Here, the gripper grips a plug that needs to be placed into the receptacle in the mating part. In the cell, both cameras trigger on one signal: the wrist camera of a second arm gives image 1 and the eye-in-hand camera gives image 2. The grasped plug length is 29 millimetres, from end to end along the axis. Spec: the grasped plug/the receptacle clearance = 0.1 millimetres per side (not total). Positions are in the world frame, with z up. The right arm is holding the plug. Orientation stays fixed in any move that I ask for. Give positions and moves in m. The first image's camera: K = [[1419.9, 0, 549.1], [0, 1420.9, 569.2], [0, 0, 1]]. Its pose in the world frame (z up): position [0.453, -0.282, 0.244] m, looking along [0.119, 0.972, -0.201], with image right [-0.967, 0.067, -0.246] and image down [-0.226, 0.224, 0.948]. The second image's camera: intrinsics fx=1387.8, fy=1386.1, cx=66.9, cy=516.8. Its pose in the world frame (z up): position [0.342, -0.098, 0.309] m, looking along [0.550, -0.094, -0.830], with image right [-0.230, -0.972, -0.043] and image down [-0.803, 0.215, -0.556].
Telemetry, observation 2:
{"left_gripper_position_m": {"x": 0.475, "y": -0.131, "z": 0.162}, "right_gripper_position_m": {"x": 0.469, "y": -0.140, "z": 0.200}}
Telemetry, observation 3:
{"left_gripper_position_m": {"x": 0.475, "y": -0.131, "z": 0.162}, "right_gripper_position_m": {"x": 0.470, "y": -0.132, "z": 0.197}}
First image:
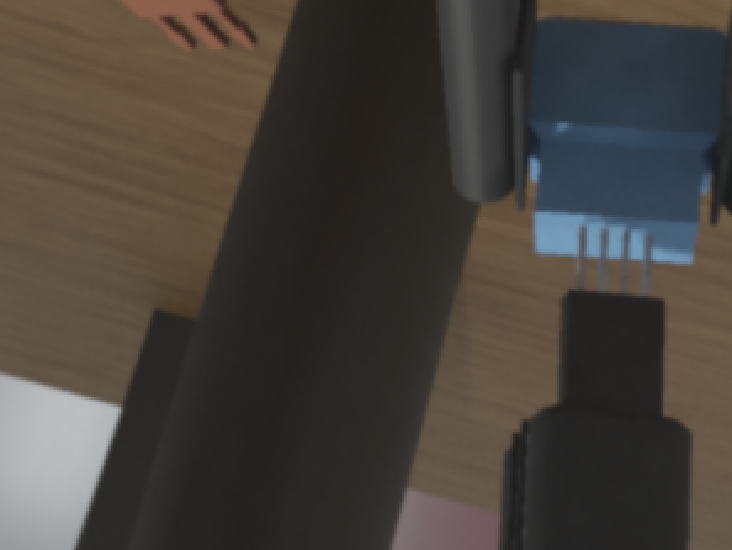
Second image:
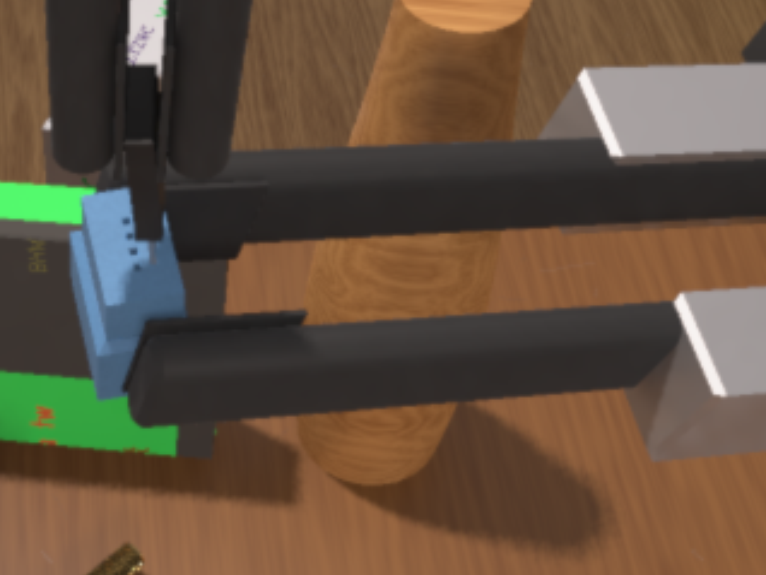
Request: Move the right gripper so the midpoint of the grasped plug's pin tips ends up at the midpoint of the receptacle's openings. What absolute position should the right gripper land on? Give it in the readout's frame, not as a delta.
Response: {"x": 0.470, "y": -0.129, "z": 0.196}
